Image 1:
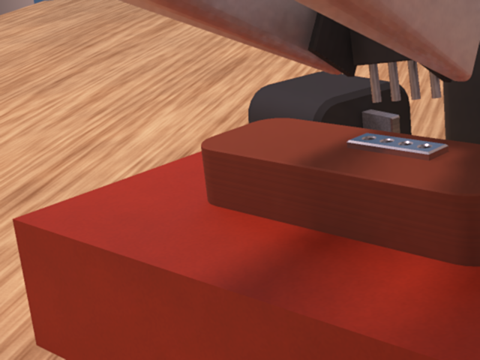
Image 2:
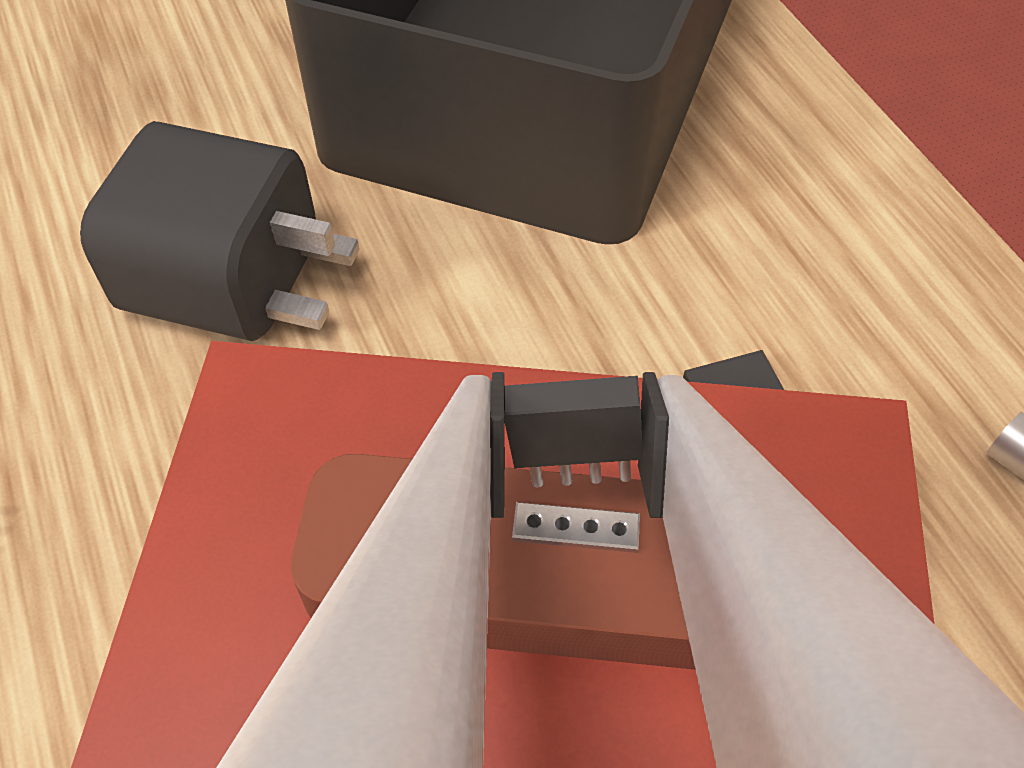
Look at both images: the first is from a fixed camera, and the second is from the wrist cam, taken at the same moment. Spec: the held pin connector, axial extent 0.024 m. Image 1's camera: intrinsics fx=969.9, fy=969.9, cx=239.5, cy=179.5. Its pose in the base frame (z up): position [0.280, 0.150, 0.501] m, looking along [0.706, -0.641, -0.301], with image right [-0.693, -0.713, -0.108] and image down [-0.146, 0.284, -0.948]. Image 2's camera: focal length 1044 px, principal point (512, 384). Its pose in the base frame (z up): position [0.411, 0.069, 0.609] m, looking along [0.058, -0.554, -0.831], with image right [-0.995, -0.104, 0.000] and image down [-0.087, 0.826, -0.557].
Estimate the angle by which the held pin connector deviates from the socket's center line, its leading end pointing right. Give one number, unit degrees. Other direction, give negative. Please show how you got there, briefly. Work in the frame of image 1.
Leading end at (406, 100)
10 mm back along its center line: (401, 54)
If it were straight, that would be at (403, 55)
The difference has a component of 2.3 px left
At about 4.64 px/mm, that's 2.3 / 4.64 = 0.5 mm
Its tail end leans asin(0.5 / 10) = 3° that way, so its leading end points right
Final answer: 3
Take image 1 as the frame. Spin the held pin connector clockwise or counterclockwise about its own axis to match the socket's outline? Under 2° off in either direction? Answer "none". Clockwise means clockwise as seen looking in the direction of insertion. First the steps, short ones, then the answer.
Across its leading end, its midline runs from (373, 102) to (440, 97)
Matched to the socket, that would run from (376, 101) to (438, 98)
So it's rolled about 6° counterclockwise
Final answer: Clockwise
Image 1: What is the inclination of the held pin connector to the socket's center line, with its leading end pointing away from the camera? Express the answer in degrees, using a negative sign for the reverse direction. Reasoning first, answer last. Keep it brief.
Leading end at (406, 100)
10 mm back along its center line: (401, 54)
If it were straight, that would be at (403, 55)
The difference has a component of 1.4 px farther from the camera
At about 0.89 px/mm, that's 1.4 / 0.89 = 1.6 mm
Its tail end leans asin(1.6 / 10) = 9° that way, so its leading end points closer to the camera
Final answer: -9
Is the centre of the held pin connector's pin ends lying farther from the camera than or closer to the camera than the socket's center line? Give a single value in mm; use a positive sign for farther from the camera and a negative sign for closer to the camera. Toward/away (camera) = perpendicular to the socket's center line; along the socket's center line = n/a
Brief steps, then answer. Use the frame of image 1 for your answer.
Image 1: leading end at (406, 100), socket at (396, 142)
Image 2: leading end at (581, 479), socket at (576, 524)
Let g be the gap along the axis, d the offset away from image 1's camera, and s the offset to the right in image 1
s ≈ 2.7 mm
In image 1 it looks 9.1 mm out along the axis: 0.96 g + 0.28 d = 9.1
In image 2 it looks 0.0 mm across the axis (right is positive): -0.64 d + 0.77 s = 0.0
Solving: g = 8.5 mm, d = 3.2 mm
Final answer: 3.2
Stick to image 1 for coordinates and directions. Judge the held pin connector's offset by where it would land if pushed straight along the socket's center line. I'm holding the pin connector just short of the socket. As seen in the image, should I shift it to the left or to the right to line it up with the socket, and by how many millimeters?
To the left, 2.7 mm
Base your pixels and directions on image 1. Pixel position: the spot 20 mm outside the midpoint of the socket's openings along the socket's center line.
(390, 52)
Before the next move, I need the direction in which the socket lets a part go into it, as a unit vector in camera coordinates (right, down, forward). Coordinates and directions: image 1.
[0.11, 0.95, 0.30]
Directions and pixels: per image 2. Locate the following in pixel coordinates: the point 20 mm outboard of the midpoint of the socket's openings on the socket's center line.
(583, 469)
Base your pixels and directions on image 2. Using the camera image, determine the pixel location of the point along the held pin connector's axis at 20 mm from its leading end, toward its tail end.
(572, 408)
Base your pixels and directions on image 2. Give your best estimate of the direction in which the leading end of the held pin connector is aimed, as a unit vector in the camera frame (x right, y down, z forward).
[0.12, 0.64, 0.76]
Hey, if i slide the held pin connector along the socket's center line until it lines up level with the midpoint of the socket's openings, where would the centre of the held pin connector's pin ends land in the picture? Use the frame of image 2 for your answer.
(578, 502)
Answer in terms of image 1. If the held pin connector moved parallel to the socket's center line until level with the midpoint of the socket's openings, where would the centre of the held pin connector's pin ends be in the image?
(408, 137)
